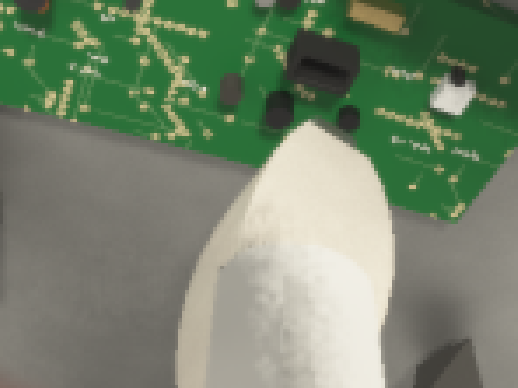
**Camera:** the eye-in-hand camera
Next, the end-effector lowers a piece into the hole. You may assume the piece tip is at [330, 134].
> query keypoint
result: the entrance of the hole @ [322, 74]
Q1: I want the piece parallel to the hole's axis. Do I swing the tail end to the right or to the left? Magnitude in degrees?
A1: Right, 11°
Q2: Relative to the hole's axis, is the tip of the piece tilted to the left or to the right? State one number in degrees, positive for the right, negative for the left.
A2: 11
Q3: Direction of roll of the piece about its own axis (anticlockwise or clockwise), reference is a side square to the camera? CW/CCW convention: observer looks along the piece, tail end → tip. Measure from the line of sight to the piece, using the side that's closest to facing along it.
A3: Clockwise
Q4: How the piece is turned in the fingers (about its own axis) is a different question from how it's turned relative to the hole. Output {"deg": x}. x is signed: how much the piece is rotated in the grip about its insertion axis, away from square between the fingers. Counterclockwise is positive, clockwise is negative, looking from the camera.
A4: {"deg": -29}
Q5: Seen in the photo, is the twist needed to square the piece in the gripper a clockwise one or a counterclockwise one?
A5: It's a counterclockwise twist.
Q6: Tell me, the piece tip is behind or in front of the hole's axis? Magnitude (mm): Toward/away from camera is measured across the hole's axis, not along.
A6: Behind, 0.6 mm
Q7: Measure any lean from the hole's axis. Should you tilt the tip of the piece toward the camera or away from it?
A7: toward
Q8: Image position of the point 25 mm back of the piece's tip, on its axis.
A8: [305, 223]
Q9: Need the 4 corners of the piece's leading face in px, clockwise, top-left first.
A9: [316, 114], [358, 139], [344, 154], [303, 129]
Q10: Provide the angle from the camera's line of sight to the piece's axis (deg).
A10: 40°
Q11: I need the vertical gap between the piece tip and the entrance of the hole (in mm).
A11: 17.6 mm
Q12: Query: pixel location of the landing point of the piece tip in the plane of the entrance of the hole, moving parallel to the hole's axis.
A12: [329, 76]
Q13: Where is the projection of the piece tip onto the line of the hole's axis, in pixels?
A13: [323, 132]
